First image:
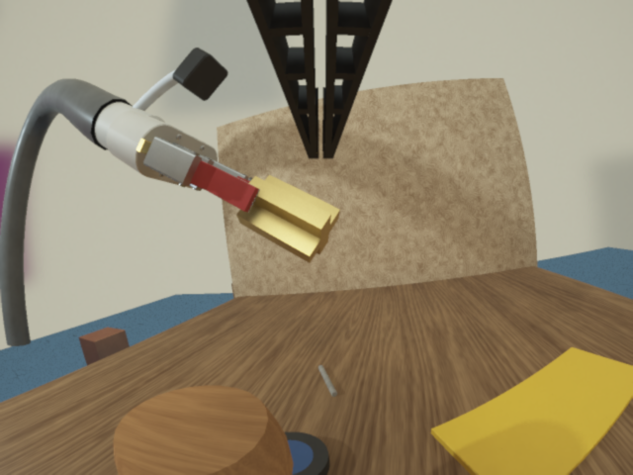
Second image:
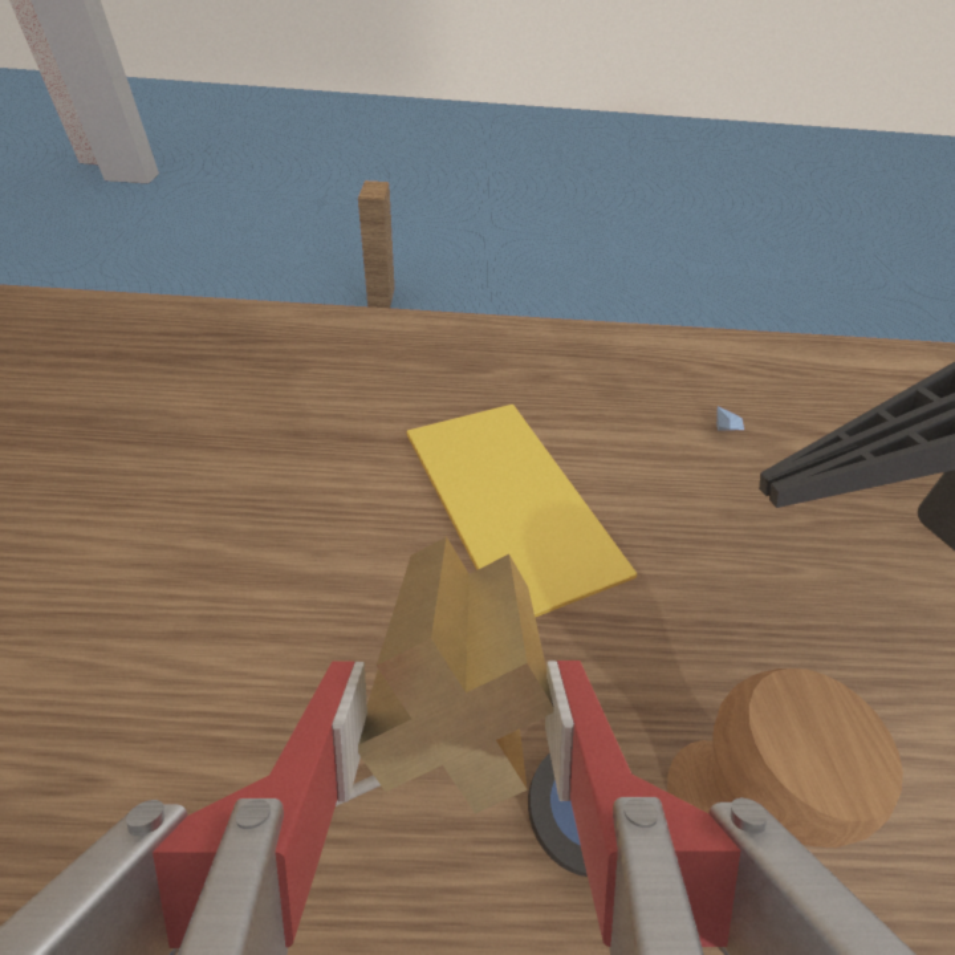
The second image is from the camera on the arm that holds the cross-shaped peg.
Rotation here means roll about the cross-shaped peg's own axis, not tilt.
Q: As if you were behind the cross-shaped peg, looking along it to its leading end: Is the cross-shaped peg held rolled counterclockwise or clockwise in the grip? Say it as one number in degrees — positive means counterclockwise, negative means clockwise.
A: 29
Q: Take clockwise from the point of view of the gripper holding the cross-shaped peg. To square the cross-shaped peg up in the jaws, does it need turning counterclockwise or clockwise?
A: clockwise
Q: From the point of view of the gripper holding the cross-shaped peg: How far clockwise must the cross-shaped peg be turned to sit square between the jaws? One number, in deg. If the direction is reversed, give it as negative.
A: 29
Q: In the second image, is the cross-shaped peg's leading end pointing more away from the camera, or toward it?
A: away
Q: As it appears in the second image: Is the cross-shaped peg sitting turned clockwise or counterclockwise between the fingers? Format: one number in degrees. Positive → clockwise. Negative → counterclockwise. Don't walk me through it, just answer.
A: -29
